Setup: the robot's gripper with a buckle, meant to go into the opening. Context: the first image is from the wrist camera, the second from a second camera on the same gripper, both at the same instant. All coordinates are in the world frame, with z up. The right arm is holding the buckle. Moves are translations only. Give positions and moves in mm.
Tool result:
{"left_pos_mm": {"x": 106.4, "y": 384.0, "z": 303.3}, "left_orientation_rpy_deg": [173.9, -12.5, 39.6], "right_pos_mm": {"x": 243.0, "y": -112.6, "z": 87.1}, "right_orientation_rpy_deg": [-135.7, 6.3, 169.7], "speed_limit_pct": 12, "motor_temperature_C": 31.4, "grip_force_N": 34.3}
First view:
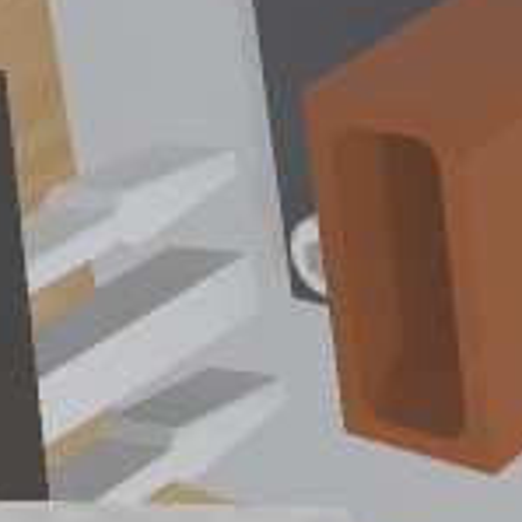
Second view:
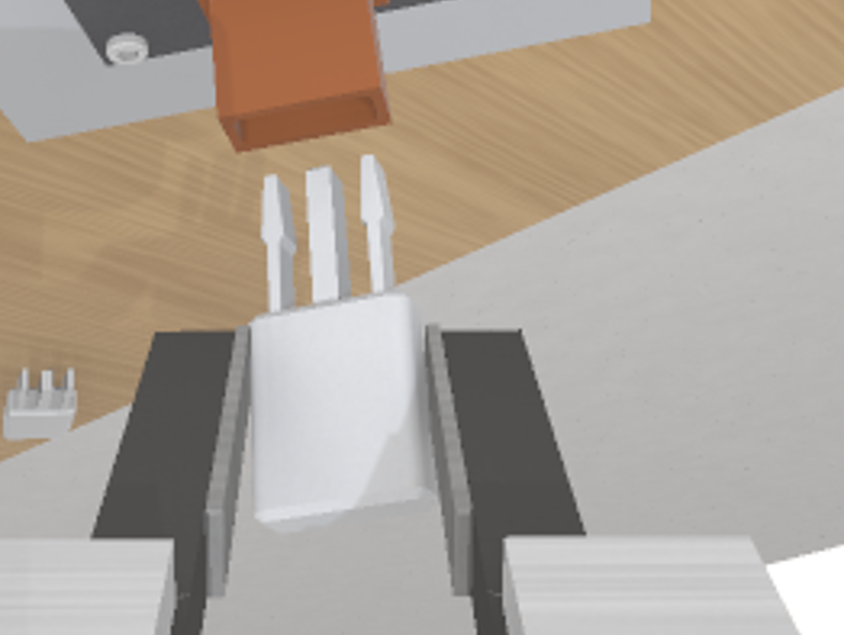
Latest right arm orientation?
[-135.7, 6.3, 169.7]
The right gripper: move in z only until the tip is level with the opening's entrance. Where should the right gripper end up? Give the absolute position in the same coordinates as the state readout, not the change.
{"x": 243.0, "y": -112.6, "z": 84.3}
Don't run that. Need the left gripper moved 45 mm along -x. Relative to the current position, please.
{"x": -45.0, "y": 0.0, "z": 0.0}
